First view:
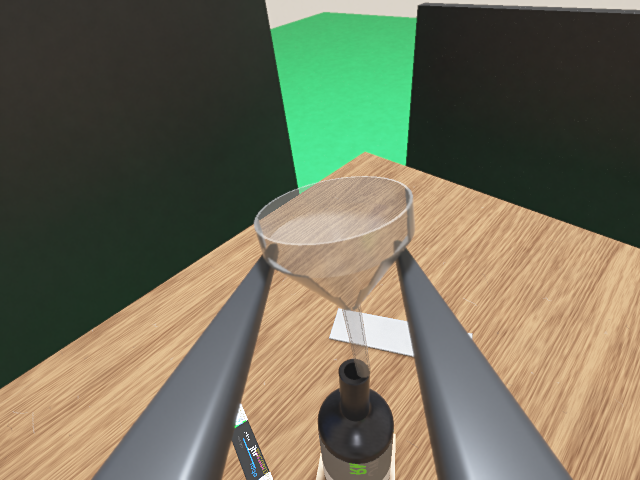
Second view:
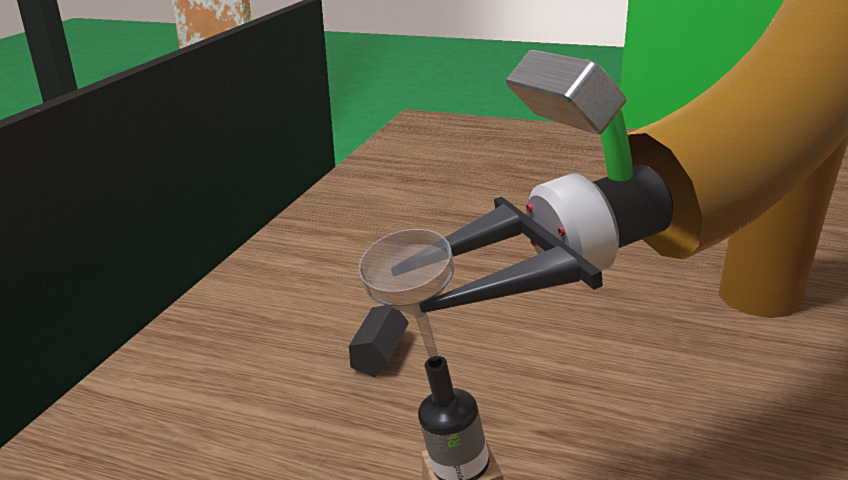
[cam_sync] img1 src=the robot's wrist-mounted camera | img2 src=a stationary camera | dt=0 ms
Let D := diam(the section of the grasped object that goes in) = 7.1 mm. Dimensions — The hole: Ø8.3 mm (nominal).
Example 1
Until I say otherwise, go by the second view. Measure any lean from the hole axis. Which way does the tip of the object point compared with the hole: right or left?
Right
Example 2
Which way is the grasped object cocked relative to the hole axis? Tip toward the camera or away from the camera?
away
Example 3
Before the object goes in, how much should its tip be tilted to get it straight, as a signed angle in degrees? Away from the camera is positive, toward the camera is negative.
-8.2°
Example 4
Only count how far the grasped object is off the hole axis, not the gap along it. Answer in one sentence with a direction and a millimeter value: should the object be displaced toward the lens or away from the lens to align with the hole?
It should be displaced 4.1 mm toward the lens.
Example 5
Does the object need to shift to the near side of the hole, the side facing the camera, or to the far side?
near
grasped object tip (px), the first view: (363, 371)
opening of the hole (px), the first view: (354, 370)
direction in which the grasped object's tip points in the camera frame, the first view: [0.19, 0.87, 0.46]
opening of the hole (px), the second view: (435, 362)
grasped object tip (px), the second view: (434, 357)
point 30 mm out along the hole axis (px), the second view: (424, 320)
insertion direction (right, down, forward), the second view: [0.21, 0.85, 0.49]
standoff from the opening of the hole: 0.9 mm
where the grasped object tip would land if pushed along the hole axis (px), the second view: (434, 358)
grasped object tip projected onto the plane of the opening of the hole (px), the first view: (364, 373)
